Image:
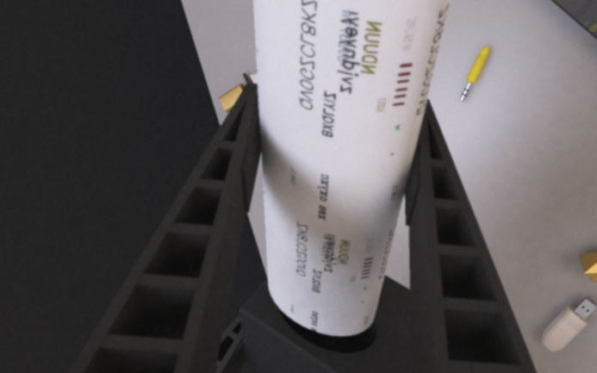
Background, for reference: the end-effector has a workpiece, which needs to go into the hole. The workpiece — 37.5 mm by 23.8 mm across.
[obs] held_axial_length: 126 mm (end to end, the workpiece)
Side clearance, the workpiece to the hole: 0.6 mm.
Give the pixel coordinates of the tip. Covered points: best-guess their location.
[320, 297]
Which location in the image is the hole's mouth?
[326, 310]
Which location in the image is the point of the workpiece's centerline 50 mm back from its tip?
[328, 205]
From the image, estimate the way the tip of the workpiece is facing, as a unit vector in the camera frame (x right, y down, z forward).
[-0.08, 0.67, 0.74]
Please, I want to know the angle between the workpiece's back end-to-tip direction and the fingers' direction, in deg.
90 degrees
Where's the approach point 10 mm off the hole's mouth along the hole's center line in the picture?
[327, 295]
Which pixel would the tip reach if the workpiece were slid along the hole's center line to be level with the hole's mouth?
[319, 310]
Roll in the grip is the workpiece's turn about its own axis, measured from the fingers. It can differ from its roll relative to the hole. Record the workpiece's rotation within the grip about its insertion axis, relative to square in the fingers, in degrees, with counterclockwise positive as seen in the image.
-24°
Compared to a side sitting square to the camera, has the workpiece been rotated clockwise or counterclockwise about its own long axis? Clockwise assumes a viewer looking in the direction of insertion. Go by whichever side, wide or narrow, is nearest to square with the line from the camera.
clockwise
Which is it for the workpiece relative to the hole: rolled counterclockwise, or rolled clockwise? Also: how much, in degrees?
counterclockwise, 6 degrees
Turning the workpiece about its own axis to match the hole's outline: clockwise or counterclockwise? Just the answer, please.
clockwise
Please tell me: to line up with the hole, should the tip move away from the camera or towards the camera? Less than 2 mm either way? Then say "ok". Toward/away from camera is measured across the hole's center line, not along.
ok
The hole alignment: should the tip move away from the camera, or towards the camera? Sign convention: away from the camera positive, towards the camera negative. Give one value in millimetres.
+0.3
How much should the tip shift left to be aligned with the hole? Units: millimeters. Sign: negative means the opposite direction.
-2.2
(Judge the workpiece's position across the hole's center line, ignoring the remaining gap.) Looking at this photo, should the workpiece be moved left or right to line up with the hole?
It should be moved right.
